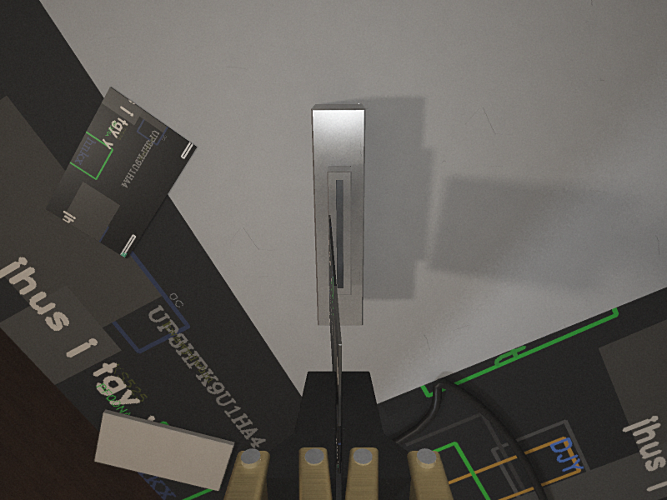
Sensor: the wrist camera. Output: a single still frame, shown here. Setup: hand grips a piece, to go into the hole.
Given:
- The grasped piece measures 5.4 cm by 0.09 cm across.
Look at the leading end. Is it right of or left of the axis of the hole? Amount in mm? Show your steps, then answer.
Leading end at (329, 267), hole at (339, 236)
Gap along the axis ≈ 15.0 mm
Pushed straight in, it lands at (330, 255)
Its miss has a component of 9.0 px left
Scale that way ≈ 2.02 px/mm
Offset = 9.0 / 2.02 = 4.5 mm
Answer: 4.5 mm left

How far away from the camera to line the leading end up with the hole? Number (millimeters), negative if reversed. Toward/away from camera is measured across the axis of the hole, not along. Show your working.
Leading end at (329, 267), hole at (339, 236)
Gap along the axis ≈ 15.0 mm
Pushed straight in, it lands at (330, 255)
Its miss has a component of 19.2 px farther from the camera
Scale that way ≈ 1.89 px/mm
Offset = 19.2 / 1.89 = 10.2 mm
Answer: -10.2

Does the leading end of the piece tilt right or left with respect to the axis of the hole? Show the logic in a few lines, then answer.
Leading end at (329, 267)
50 mm back along its center line: (334, 337)
If it were straight, that would be at (327, 323)
The difference has a component of 7.4 px right
At about 2.74 px/mm, that's 7.4 / 2.74 = 2.7 mm
Its back end leans asin(2.7 / 50) = 3° that way, so its leading end points left
Answer: Left

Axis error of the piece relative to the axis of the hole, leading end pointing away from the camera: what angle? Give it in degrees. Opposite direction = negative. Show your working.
Leading end at (329, 267)
50 mm back along its center line: (334, 337)
If it were straight, that would be at (327, 323)
The difference has a component of 14.3 px farther from the camera
At about 2.37 px/mm, that's 14.3 / 2.37 = 6.0 mm
Its back end leans asin(6.0 / 50) = 7° that way, so its leading end points closer to the camera
Answer: -7

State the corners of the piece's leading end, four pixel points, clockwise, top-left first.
(328, 217), (330, 217), (331, 312), (329, 312)

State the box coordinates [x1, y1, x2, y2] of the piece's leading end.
[328, 217, 331, 312]

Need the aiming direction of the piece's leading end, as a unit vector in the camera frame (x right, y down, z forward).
[-0.05, -0.47, 0.88]

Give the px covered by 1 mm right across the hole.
2.0

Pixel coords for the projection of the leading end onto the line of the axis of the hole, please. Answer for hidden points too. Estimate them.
(339, 247)

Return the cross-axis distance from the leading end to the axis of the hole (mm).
11.1
